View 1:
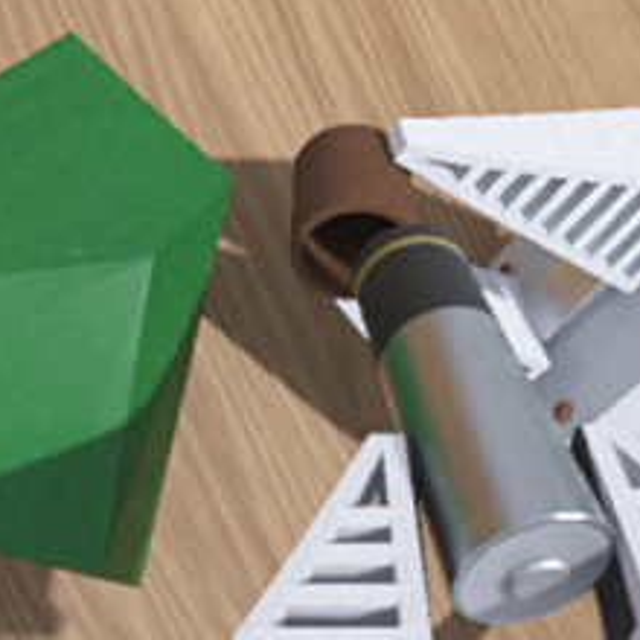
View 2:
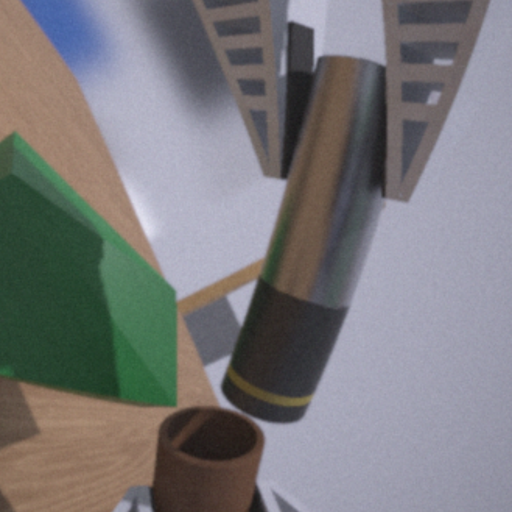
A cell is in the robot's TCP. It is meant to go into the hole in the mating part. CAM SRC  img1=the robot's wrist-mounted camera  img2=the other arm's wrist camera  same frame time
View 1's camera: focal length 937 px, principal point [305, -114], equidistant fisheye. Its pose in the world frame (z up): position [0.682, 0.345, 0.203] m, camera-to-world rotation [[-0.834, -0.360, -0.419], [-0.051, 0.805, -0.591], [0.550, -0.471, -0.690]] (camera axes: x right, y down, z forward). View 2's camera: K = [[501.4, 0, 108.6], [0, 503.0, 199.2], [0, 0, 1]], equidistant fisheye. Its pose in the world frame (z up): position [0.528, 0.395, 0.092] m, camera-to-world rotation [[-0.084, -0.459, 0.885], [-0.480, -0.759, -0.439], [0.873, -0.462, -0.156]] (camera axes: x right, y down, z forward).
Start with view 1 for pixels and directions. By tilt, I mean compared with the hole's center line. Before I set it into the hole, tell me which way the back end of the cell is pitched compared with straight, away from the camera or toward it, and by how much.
Toward the camera by 8.0°

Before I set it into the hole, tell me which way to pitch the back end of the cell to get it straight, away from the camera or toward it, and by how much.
Away from the camera by 8.0°

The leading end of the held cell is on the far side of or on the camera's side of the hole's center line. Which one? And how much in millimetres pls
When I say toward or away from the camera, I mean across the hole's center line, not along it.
4.1 mm to the camera's side

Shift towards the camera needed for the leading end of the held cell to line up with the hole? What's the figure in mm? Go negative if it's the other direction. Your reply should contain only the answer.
-4.1

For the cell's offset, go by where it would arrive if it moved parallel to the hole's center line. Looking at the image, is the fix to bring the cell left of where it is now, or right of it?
The fix is to bring it left.

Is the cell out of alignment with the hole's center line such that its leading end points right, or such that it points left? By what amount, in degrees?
8.0 degrees left

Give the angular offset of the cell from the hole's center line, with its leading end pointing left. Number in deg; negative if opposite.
8.0
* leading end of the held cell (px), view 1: [407, 271]
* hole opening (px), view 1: [356, 255]
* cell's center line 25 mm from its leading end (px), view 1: [445, 363]
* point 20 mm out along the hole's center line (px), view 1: [361, 335]
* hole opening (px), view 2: [212, 433]
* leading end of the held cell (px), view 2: [262, 399]
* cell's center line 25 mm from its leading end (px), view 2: [306, 283]
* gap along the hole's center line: 10.4 mm
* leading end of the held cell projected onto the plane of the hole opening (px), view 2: [254, 440]
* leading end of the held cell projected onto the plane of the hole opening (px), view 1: [402, 232]
